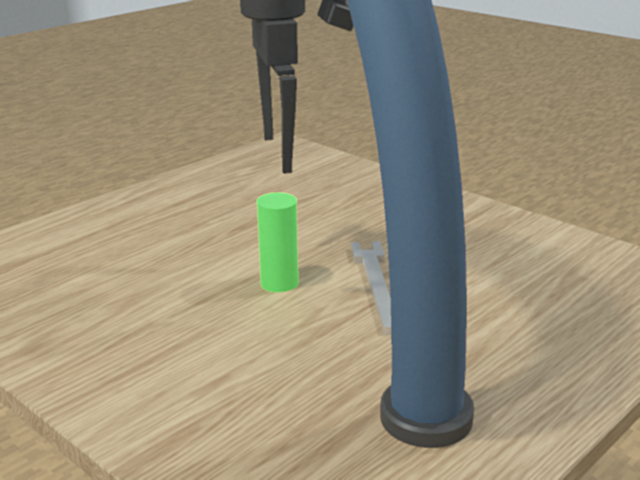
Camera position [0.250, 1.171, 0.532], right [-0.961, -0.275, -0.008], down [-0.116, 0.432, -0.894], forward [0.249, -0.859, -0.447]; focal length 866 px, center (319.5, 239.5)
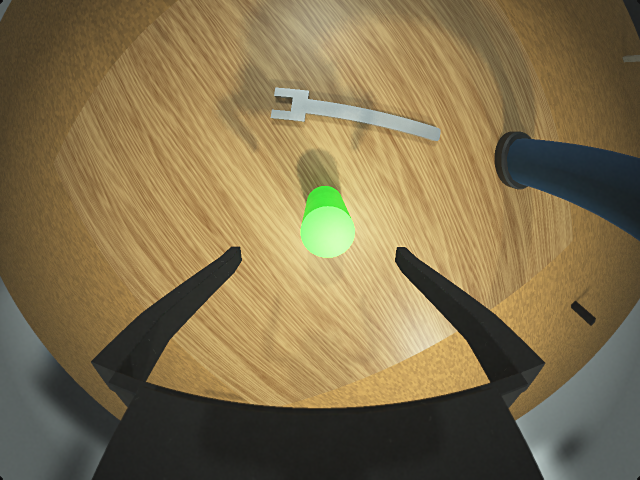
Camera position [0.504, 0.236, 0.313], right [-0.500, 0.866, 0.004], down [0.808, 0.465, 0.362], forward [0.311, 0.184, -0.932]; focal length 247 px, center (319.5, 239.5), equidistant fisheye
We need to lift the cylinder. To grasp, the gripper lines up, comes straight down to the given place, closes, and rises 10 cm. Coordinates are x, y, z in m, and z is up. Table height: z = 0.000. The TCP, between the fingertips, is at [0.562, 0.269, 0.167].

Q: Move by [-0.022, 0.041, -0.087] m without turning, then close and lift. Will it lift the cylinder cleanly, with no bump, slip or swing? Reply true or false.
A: false

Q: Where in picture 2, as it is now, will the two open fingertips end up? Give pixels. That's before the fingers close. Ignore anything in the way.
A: [313, 219] and [414, 220]

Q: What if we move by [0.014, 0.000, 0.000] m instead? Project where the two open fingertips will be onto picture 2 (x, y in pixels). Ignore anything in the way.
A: [234, 269] and [383, 270]

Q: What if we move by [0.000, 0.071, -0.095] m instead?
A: [327, 247] and [419, 247]

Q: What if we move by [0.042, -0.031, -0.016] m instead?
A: [196, 268] and [324, 271]

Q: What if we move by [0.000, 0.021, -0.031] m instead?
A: [275, 250] and [404, 250]
